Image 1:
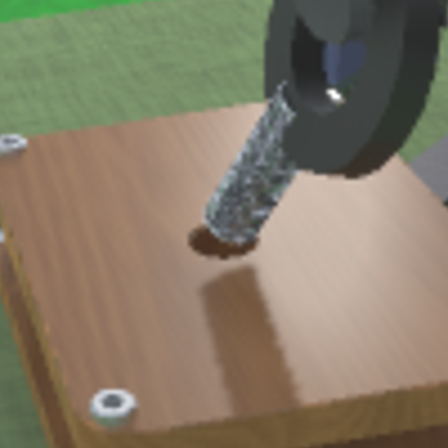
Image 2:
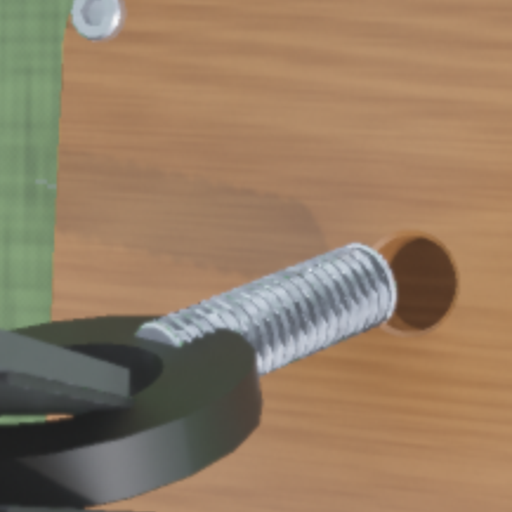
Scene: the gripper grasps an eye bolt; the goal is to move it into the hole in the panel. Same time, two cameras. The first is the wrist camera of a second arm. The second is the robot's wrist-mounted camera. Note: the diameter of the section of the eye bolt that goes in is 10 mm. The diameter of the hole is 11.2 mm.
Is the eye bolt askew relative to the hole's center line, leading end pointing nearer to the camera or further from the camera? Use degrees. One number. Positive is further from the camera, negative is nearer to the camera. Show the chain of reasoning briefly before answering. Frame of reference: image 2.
Leading end at (367,283)
50 mm back along its center line: (11,428)
If it were straight, that would be at (164,283)
The difference has a component of 189.7 px further from the camera
At about 9.25 px/mm, that's 189.7 / 9.25 = 20.5 mm
Its back end leans asin(20.5 / 50) = 24° that way, so its leading end points nearer to the camera
Answer: -24
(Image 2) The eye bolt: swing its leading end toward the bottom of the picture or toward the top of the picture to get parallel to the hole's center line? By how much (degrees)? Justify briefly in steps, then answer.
Leading end at (367,283)
50 mm back along its center line: (11,428)
If it were straight, that would be at (164,283)
The difference has a component of 151.4 px toward the bottom of the picture
At about 10.61 px/mm, that's 151.4 / 10.61 = 14.3 mm
Its back end leans asin(14.3 / 50) = 17° that way, so its leading end points toward the top of the picture
Answer: 17° down
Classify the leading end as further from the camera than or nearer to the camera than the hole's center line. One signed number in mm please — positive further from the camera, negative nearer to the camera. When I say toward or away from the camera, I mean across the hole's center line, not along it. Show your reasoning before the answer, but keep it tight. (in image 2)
Image 2: leading end at (367,283), hole at (408,283)
Image 1: leading end at (229,223), hole at (223,239)
Let g be the gap along the axis, d the offset away from image 2's camera, and s the offset downward in image 2
s ≈ 0.0 mm
In image 2 it looks 4.7 mm out along the axis: 0.35 g + 0.94 d = 4.7
In image 1 it looks 2.8 mm out along the axis: 0.86 g - 0.48 d + 0.18 s = 2.8
Solving: g = 5.0 mm, d = 3.1 mm
Answer: +3.1
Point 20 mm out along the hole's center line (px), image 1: (219,136)
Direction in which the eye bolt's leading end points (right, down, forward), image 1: [-0.28, 0.71, 0.64]
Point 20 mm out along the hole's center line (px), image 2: (343,283)
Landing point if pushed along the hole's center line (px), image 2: (383,283)
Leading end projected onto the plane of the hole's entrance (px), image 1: (230,248)
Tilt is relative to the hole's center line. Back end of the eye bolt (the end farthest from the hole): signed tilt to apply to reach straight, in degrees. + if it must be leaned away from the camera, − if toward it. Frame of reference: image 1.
18°
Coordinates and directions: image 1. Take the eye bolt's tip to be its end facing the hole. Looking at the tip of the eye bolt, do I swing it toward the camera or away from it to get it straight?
Toward
